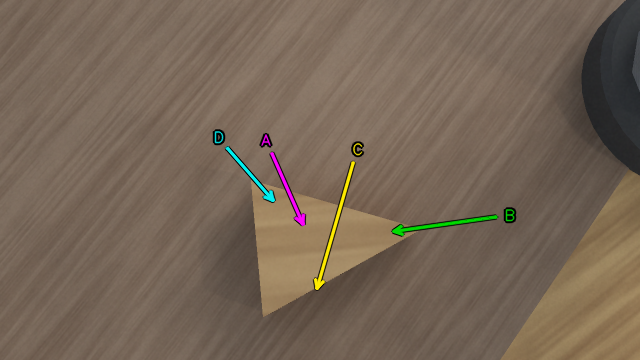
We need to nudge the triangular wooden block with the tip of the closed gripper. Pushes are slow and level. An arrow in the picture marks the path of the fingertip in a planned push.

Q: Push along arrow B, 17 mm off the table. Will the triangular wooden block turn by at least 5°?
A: No
